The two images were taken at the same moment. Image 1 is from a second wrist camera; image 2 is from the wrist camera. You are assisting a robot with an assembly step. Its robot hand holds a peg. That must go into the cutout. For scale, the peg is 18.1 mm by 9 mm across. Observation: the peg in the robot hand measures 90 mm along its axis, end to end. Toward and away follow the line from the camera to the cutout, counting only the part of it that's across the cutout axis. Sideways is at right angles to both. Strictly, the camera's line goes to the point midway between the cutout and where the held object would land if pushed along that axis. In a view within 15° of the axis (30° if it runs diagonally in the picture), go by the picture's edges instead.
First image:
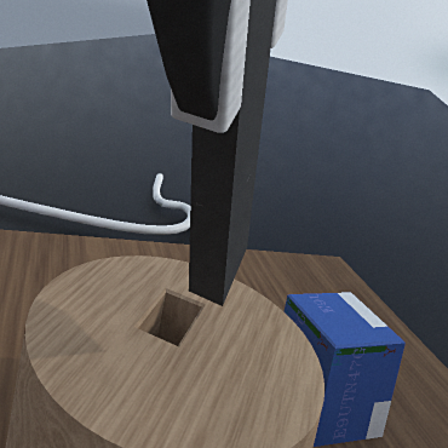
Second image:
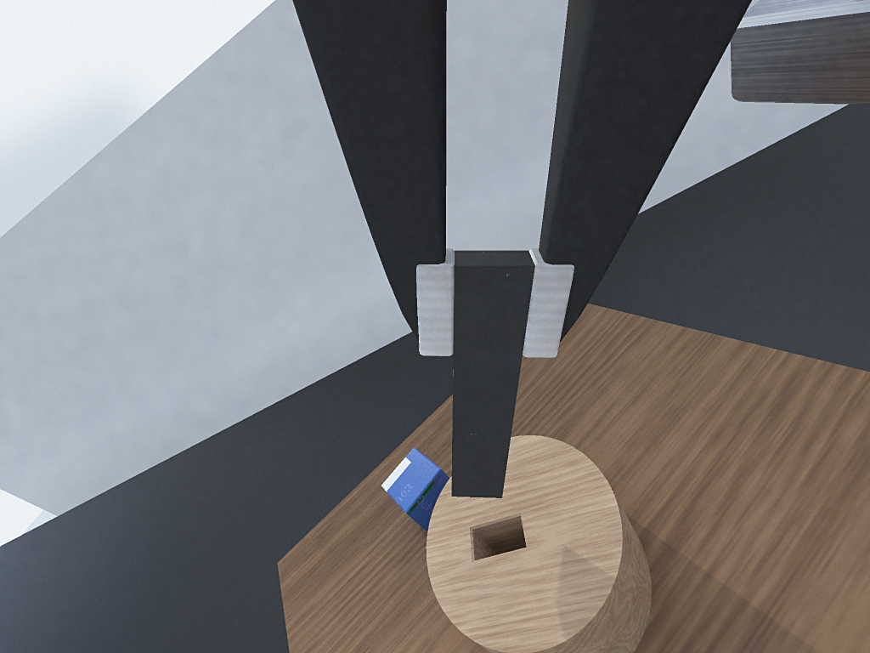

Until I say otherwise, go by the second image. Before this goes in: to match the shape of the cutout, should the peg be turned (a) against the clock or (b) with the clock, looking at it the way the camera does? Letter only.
a

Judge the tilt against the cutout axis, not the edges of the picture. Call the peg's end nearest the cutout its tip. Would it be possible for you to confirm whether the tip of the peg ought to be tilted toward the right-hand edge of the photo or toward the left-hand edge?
It ought to be tilted toward the right-hand edge.

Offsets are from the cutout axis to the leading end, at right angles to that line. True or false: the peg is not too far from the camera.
False

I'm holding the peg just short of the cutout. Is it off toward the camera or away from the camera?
It's off away from the camera.

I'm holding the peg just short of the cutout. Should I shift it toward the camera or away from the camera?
I should shift it toward the camera.
